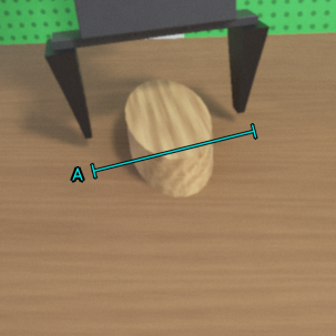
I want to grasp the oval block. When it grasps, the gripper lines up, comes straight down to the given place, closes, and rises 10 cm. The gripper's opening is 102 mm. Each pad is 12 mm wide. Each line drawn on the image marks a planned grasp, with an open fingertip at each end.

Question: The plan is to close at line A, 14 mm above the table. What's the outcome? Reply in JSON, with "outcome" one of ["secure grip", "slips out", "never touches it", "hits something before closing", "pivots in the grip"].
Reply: {"outcome": "secure grip"}
